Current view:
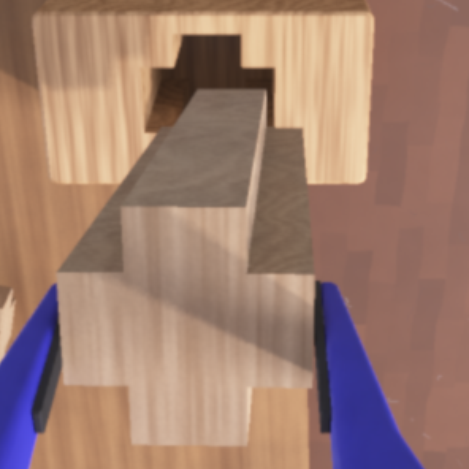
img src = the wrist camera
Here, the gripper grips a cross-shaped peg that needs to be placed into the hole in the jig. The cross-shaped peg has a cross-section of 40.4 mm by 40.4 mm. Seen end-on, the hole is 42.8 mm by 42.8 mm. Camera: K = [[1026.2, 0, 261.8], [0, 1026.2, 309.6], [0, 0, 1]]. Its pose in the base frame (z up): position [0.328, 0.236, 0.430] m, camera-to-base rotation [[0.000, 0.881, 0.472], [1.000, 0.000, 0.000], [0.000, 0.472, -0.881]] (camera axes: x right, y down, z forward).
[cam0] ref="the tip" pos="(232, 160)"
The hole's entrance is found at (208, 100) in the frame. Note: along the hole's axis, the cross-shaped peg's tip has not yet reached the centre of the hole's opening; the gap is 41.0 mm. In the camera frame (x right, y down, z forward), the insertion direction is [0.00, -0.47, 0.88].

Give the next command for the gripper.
Tilt the cross-shaped peg's rear end 3° right and 9° farther from the camera, pivoting on its tip. Move the cross-shaped peg 0.009 m left and 0.004 m closer to the camera. Then guide it straight in.
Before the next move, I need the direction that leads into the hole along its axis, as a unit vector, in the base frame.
[0.00, 0.00, -1.00]
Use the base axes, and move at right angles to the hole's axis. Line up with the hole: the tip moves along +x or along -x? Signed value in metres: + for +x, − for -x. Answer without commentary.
-0.005
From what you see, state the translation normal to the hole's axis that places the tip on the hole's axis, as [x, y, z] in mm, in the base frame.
[-5.3, -8.7, 0.0]
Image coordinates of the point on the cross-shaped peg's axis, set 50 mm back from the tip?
(221, 199)
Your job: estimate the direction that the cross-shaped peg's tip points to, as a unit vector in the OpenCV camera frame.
[0.02, -0.33, 0.94]
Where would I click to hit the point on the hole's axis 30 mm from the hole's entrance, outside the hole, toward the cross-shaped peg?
(204, 130)
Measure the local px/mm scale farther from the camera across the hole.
3.0
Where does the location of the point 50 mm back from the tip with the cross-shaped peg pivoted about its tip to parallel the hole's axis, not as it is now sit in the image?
(227, 230)
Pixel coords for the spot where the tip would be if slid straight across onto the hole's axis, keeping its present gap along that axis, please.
(202, 142)
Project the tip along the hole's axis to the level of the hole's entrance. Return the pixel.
(235, 116)
